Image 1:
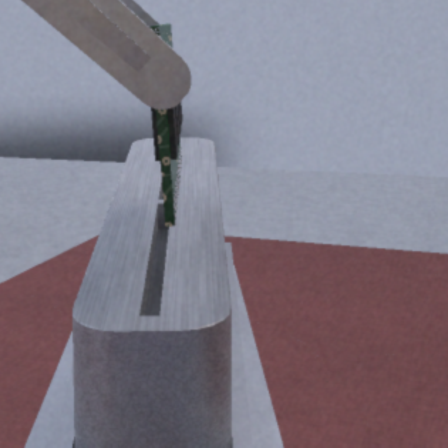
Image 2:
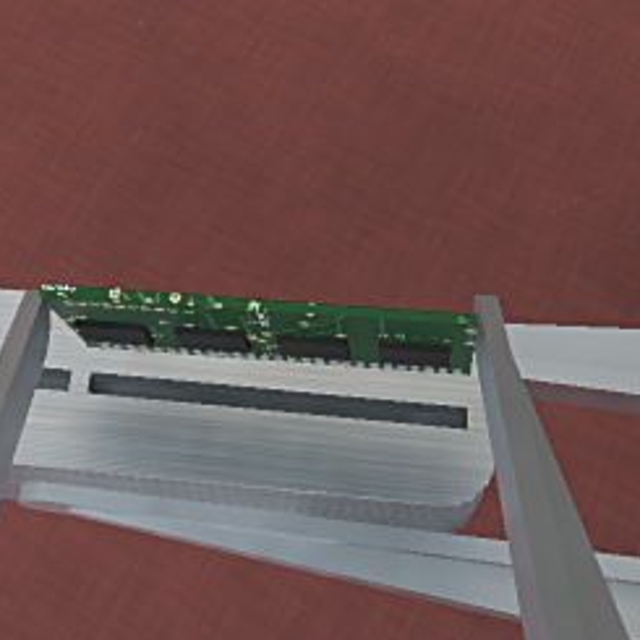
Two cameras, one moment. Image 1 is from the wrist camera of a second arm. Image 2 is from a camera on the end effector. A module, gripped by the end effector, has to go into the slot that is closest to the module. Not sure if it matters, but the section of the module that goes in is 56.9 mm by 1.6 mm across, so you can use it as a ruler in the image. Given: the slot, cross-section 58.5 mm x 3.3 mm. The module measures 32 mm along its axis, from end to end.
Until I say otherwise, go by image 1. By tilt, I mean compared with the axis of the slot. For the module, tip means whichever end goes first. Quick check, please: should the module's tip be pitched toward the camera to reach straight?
No

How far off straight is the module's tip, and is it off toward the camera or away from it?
4°, toward the camera

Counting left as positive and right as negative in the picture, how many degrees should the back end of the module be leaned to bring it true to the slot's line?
-4°

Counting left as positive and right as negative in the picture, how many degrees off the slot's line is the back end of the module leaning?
4°

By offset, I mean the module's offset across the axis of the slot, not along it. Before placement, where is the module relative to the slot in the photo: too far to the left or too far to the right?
It's too far to the right.

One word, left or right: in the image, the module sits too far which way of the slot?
right

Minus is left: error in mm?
3 mm
